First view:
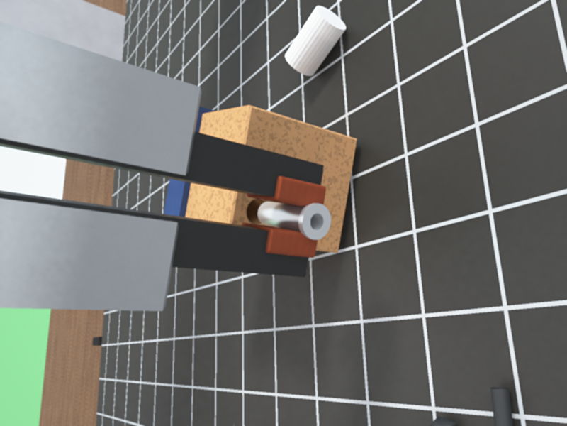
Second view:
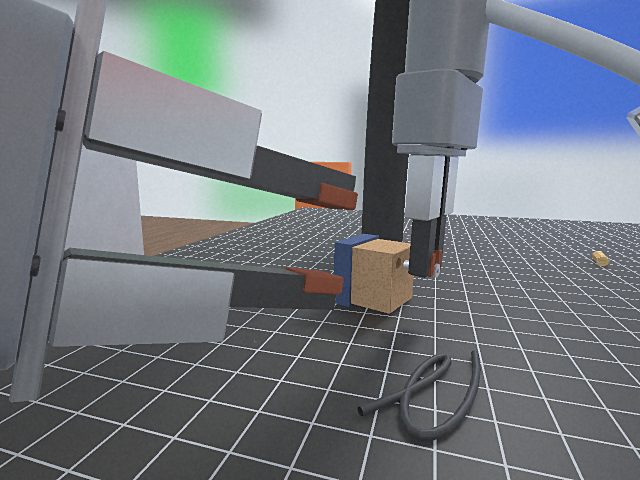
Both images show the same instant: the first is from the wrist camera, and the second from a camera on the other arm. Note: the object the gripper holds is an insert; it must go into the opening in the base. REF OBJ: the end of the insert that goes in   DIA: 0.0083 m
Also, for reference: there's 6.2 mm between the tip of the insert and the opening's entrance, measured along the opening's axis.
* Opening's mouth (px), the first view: x=258, y=211
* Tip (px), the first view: x=267, y=213
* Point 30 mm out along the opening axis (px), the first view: x=308, y=220
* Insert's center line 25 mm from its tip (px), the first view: x=311, y=220
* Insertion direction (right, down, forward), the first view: [-0.56, -0.09, 0.82]
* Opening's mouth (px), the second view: x=398, y=263
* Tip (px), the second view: x=405, y=264
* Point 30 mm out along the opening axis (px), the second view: x=432, y=269
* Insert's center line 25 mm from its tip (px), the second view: x=434, y=270
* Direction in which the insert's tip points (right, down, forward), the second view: [-0.81, -0.13, 0.58]
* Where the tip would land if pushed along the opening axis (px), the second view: x=398, y=263
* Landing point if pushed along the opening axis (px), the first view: x=258, y=211
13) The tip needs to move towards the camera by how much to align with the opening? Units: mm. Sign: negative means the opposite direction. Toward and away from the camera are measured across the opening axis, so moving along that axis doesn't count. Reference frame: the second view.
0.0
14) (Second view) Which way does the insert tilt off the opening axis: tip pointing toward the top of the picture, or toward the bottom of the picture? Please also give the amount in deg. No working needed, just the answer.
0°
